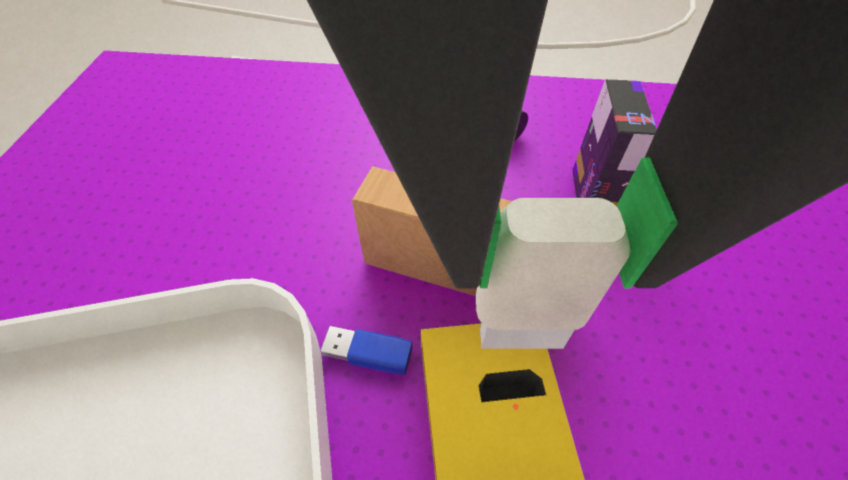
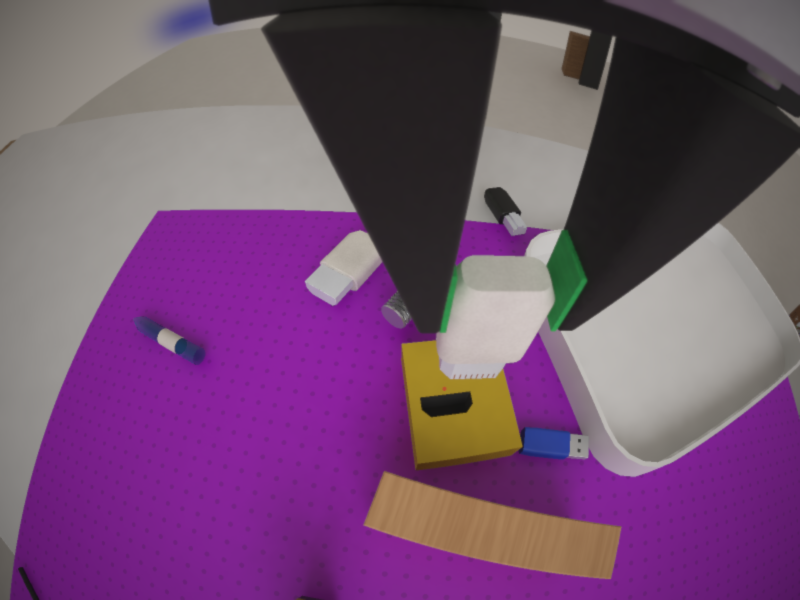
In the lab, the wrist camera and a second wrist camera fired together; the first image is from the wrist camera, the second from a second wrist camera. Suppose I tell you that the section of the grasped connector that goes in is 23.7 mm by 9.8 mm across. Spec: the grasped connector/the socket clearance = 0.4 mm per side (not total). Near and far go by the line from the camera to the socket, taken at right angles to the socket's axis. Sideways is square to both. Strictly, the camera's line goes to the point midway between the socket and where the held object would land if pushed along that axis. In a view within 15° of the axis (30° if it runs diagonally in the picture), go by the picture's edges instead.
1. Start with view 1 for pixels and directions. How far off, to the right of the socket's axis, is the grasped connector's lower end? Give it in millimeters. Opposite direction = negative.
-4
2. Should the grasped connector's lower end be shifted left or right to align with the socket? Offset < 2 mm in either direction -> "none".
Right
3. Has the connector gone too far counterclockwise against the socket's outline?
No
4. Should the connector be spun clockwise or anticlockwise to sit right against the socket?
anticlockwise
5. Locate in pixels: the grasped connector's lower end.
(520, 333)
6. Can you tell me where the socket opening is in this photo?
(510, 384)
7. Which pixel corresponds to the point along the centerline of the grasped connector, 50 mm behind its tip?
(561, 228)
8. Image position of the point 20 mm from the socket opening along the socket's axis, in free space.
(520, 364)
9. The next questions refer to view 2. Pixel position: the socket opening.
(447, 404)
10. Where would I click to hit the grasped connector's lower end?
(471, 366)
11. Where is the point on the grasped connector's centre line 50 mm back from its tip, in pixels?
(504, 280)
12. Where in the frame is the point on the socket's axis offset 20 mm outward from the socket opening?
(453, 388)
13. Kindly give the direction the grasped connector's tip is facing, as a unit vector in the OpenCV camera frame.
[0.00, 0.59, 0.81]
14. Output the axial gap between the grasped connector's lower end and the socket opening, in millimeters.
43 mm
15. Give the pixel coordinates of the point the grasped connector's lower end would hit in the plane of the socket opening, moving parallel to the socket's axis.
(455, 406)
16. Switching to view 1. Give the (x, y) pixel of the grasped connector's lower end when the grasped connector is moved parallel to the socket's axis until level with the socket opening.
(500, 382)
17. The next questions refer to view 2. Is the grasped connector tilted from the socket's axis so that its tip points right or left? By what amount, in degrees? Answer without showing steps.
0.0°
